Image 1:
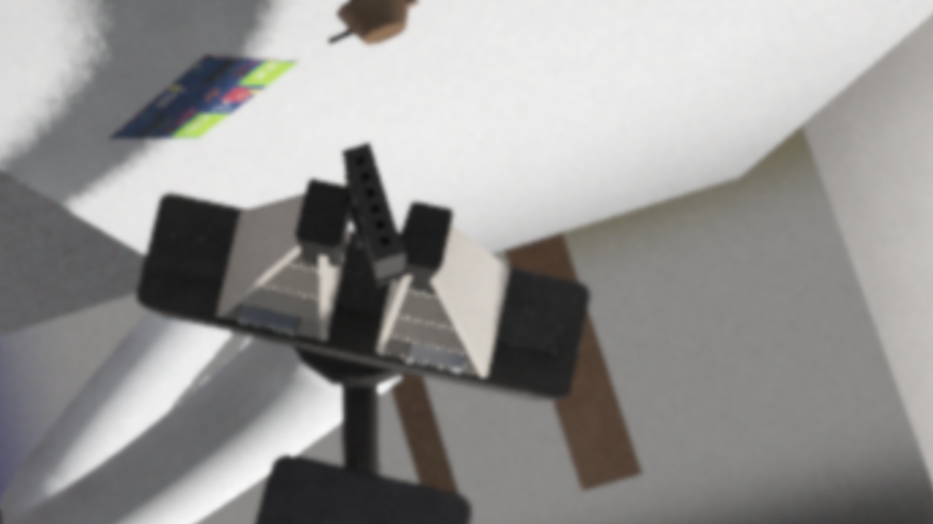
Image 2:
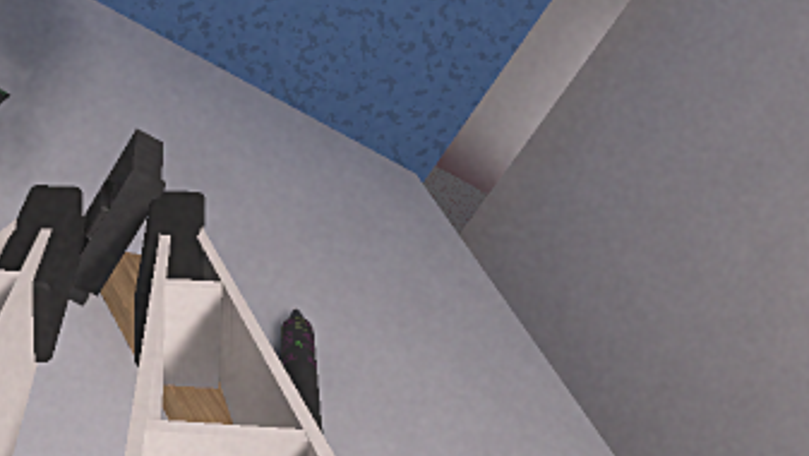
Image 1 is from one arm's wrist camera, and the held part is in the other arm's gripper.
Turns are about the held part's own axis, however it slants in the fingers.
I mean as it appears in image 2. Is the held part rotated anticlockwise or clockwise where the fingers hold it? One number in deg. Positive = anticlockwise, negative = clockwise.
-29.2
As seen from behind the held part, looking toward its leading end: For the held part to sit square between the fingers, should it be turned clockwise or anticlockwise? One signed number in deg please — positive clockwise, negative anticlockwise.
-29.2
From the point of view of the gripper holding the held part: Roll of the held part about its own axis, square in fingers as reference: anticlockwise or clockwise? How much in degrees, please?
29.2° clockwise
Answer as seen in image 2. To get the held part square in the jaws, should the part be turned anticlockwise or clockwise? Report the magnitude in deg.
29.2° anticlockwise
